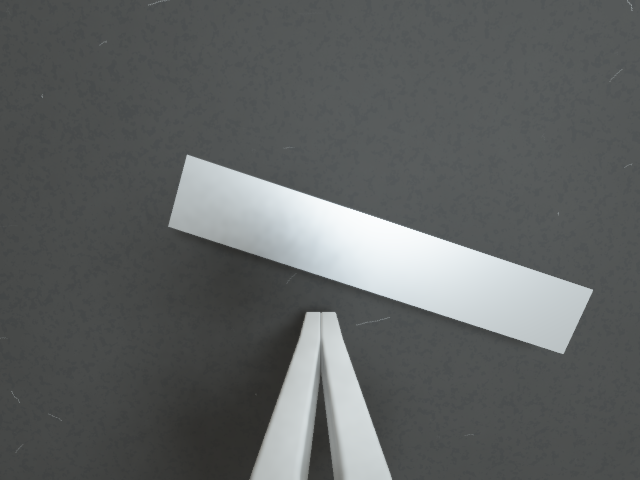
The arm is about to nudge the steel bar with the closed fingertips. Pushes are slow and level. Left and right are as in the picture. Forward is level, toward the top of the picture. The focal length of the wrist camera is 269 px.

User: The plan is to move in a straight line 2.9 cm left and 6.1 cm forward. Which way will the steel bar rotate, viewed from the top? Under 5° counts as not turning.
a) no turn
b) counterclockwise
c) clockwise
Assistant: c

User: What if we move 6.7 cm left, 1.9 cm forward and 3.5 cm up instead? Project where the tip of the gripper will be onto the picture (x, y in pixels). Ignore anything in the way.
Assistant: (151, 323)

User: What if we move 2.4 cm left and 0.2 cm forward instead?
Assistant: (276, 326)
